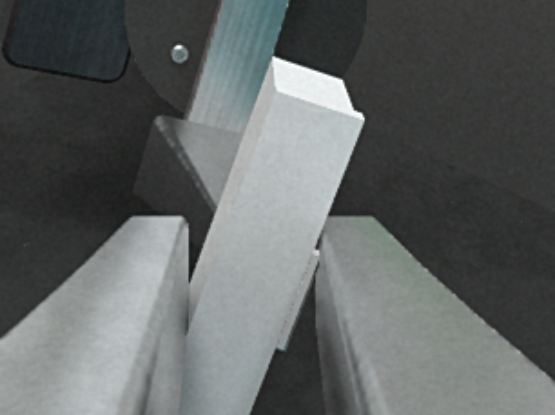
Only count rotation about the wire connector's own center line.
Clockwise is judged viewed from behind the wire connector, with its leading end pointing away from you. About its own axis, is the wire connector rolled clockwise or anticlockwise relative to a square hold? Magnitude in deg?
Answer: Clockwise, 19.2°
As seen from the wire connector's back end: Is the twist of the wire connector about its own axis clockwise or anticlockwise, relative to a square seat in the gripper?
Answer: Clockwise
